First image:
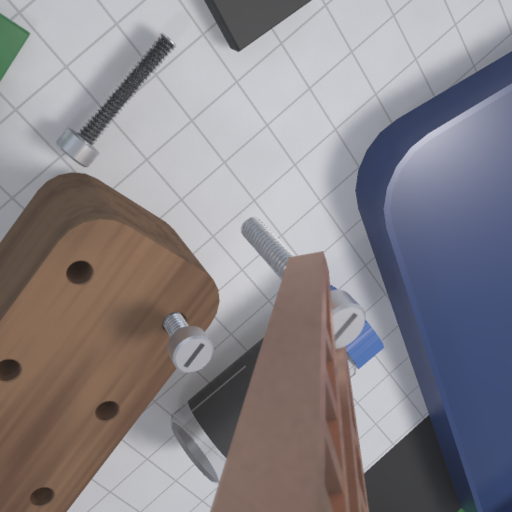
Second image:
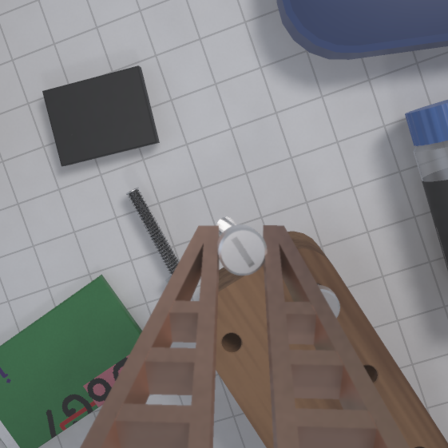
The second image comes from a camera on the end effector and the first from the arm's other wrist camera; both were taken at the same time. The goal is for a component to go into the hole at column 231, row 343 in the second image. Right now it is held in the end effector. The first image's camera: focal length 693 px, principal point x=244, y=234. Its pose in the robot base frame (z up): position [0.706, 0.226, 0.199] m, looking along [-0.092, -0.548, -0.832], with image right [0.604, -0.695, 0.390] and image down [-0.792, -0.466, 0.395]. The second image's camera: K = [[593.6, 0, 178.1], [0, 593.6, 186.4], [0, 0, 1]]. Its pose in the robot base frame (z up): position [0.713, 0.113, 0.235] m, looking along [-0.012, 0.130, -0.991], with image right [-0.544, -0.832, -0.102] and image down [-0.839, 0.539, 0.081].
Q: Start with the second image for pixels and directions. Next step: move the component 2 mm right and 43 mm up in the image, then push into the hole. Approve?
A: Not yet. That move goes the wrong way. Tilt the component's back end 7 deg left, pivoting on its tip. Move the component 2 mm right and 43 mm down in the image. Then guide it straight in.
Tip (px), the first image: x=250, y=227
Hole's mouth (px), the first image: x=79, y=273
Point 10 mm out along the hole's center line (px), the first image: x=87, y=291
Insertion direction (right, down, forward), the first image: [-0.39, -0.39, 0.83]
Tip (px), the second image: x=226, y=226
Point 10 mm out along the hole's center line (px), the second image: x=231, y=353
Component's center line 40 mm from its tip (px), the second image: x=241, y=249
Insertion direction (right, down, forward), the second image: [0.10, -0.08, 0.99]
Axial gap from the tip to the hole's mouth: 18 mm
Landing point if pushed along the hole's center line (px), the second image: x=227, y=218
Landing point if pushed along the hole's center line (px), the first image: x=225, y=201
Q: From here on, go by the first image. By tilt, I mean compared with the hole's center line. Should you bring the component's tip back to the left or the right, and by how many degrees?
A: The right, 2°
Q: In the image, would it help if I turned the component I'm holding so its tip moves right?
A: Yes
